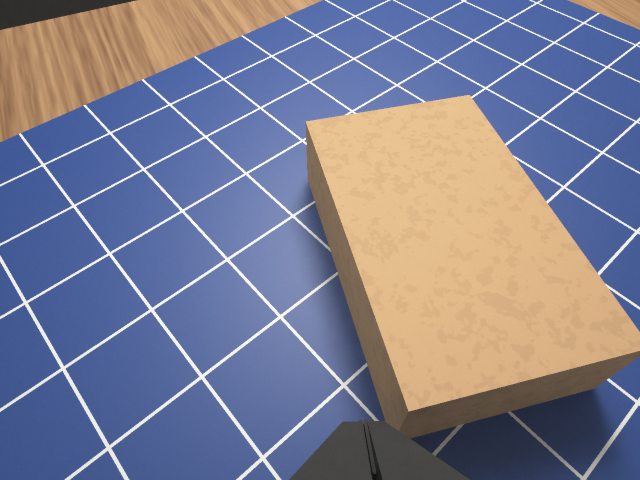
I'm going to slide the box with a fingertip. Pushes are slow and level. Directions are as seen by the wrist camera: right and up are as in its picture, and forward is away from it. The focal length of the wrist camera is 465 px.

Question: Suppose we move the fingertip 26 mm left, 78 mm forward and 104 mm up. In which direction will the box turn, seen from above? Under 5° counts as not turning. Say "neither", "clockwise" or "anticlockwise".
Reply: neither

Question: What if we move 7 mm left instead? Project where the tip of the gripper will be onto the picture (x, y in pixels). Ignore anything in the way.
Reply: (330, 432)
